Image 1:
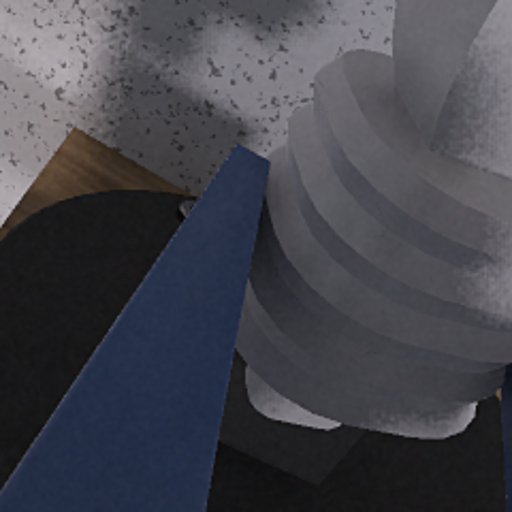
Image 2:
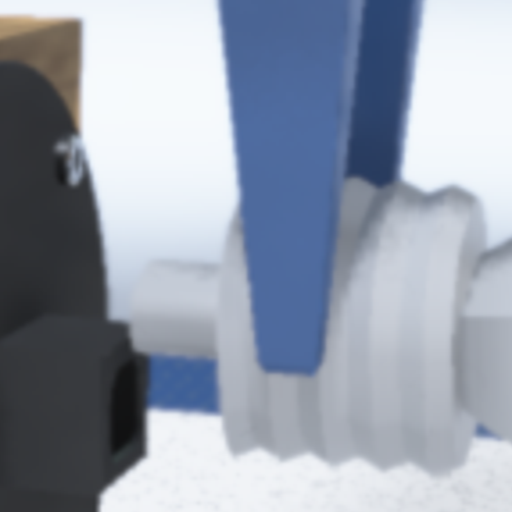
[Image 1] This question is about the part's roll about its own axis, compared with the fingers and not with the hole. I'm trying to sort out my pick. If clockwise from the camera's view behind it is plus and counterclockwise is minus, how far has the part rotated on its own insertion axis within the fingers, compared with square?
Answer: -18°

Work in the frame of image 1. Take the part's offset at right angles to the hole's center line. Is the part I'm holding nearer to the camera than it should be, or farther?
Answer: It's nearer than it should be.

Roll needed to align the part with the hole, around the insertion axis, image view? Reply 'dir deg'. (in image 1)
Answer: cw 18
